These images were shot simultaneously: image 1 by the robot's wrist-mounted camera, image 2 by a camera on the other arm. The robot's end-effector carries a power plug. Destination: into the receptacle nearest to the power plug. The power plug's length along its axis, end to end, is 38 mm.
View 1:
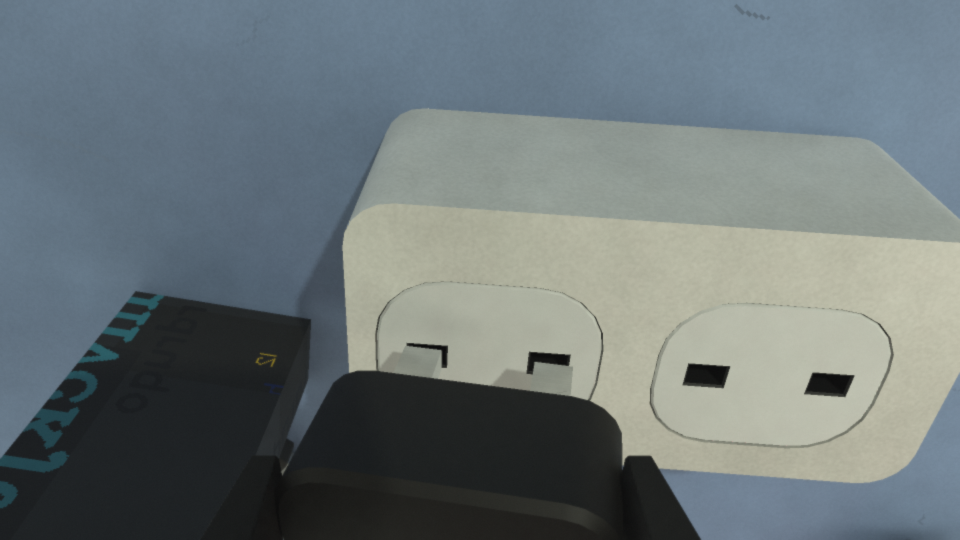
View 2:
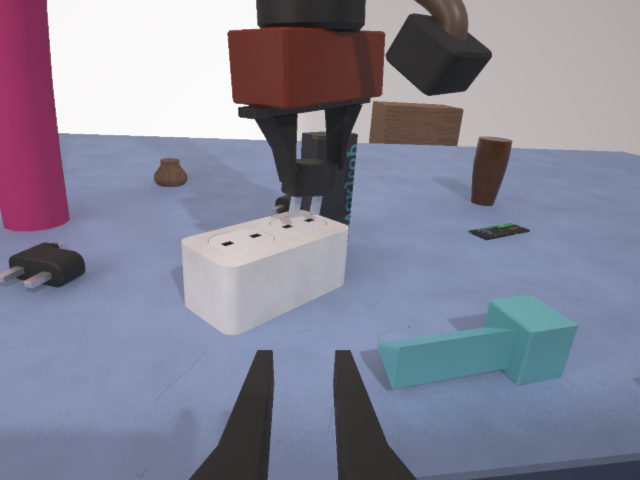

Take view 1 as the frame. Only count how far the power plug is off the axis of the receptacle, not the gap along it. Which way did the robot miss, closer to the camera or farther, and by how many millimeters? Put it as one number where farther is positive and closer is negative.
-5 mm
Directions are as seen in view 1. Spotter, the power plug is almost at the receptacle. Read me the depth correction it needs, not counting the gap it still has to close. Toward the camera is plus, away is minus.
-5 mm
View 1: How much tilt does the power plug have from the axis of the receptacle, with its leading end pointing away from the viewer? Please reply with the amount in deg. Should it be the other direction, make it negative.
2.6
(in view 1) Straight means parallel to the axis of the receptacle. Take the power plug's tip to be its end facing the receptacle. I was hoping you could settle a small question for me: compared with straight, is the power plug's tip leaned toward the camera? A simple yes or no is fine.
No
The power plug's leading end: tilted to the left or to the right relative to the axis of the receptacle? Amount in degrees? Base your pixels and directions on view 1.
Right, 6.9°
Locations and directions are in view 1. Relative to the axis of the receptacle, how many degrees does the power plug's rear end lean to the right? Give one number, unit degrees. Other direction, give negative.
-6.9
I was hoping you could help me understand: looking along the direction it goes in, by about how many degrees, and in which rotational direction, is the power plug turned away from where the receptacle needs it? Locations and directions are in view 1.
1.7° counterclockwise
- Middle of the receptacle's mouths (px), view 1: [487, 359]
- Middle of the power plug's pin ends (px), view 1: [487, 363]
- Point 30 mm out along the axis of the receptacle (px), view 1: [480, 491]
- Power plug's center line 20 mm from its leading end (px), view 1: [466, 446]
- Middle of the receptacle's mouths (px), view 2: [298, 223]
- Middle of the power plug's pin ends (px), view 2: [304, 215]
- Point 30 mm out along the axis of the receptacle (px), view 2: [300, 182]
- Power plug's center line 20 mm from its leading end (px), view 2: [308, 187]
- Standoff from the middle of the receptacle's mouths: 7 mm
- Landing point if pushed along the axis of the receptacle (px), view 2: [303, 225]
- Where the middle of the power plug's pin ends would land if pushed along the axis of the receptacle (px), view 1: [489, 337]
